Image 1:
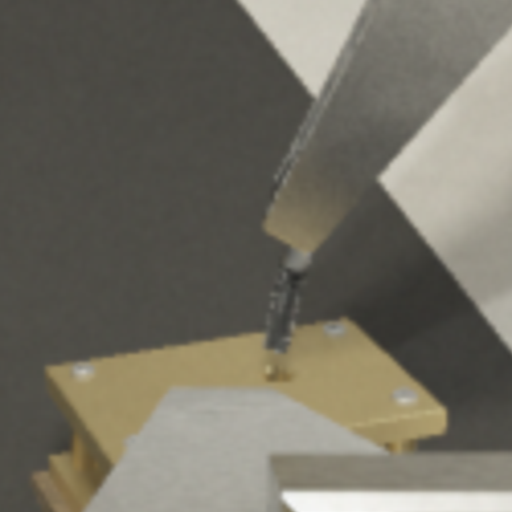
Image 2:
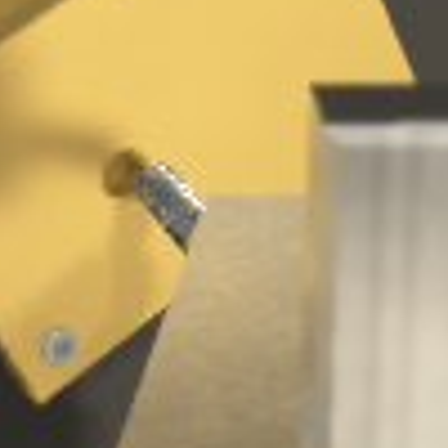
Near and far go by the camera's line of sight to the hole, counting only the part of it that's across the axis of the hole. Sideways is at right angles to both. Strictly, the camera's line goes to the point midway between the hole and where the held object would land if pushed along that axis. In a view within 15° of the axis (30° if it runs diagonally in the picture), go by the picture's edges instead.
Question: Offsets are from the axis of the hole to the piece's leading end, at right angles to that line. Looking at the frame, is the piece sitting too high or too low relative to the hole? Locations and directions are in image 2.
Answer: Too high

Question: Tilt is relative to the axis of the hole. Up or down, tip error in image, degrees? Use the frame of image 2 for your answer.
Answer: Up 10°

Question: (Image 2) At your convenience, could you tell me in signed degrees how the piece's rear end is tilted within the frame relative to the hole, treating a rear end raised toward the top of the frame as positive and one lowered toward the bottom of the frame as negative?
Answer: -10°

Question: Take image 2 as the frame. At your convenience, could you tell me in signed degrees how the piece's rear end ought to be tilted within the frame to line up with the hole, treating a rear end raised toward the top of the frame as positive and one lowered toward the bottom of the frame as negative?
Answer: +10°
